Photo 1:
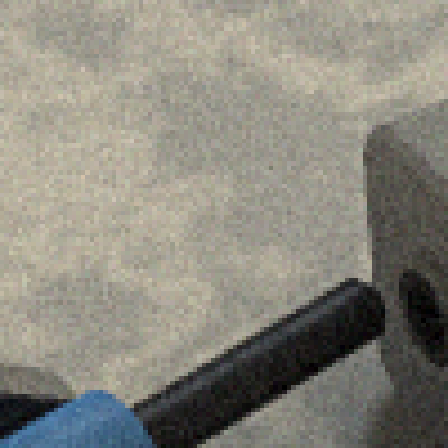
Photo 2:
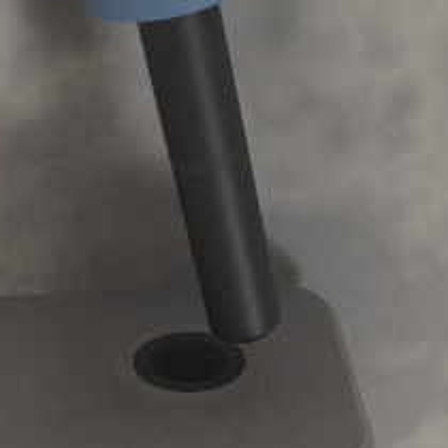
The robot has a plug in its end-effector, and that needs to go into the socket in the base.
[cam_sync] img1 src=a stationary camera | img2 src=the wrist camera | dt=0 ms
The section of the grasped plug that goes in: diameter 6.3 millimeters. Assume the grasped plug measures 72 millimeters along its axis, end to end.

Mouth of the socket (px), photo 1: (425, 318)
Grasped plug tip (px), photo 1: (371, 303)
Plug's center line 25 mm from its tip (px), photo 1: (164, 426)
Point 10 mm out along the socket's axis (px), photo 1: (333, 358)
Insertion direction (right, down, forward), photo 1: [0.79, -0.26, 0.55]
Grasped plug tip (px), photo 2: (247, 329)
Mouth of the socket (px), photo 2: (189, 361)
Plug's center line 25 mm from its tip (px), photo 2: (186, 52)
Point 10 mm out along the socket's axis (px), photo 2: (187, 259)
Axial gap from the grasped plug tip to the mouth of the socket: 3 mm
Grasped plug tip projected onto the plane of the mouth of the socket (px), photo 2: (247, 358)
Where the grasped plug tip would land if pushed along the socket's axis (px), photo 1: (398, 291)

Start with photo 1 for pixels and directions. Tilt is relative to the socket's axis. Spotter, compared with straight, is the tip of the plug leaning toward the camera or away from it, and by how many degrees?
Away from the camera, 9°

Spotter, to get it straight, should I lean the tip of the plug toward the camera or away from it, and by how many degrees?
Toward the camera, 9°

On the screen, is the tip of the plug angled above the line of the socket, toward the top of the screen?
Yes

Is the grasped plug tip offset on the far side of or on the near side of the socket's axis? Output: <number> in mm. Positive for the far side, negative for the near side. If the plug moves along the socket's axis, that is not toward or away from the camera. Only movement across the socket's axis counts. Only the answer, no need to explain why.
4

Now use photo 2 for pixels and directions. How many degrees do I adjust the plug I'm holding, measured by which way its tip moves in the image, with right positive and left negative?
-11°

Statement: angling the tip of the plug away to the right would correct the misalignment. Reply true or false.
false
